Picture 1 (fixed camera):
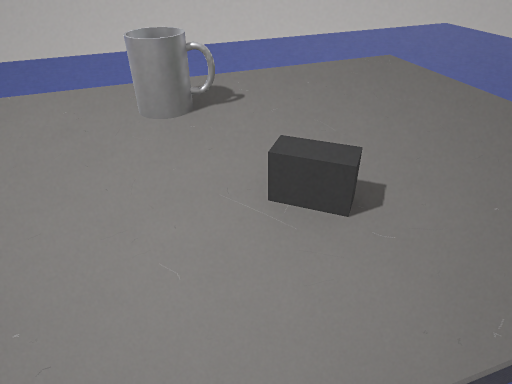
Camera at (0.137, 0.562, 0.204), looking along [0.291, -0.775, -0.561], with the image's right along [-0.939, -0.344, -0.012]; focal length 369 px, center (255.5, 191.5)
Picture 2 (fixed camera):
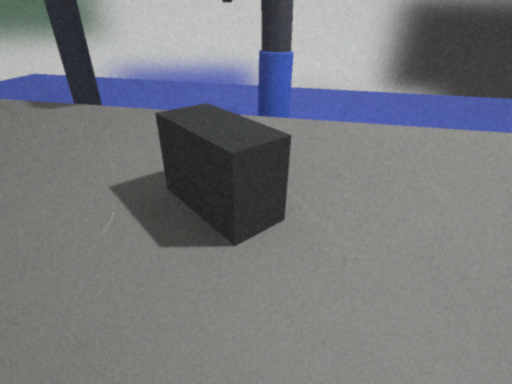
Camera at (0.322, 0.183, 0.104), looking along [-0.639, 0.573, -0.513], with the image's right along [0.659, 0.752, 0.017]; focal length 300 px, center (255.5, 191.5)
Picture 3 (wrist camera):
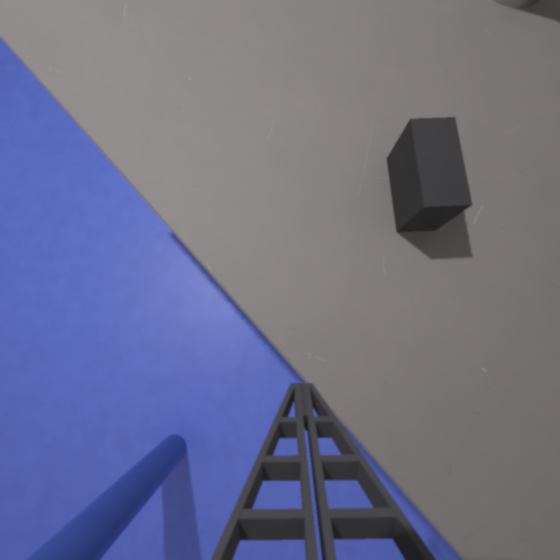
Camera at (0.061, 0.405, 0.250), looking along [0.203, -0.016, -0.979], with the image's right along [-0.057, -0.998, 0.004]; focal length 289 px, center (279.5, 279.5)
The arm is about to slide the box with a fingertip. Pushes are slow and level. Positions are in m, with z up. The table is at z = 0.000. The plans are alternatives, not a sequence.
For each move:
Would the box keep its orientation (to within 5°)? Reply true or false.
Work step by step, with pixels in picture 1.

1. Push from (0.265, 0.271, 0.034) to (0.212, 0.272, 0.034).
Center of mass: (313, 174)
Path: (237, 153) to (290, 162)
The line of the push goes through the center of mass.
That leaves almost no lever to turn it.
Answer: true

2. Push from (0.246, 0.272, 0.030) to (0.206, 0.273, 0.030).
Center of mass: (313, 174)
Path: (255, 160) to (296, 167)
The line of the push goes through the center of mass.
That leaves almost no lever to turn it.
Answer: true

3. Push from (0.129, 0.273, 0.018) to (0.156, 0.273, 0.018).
Center of mass: (313, 174)
Path: (380, 194) to (349, 188)
The line of the push goes through the center of mass.
That leaves almost no lever to turn it.
Answer: true
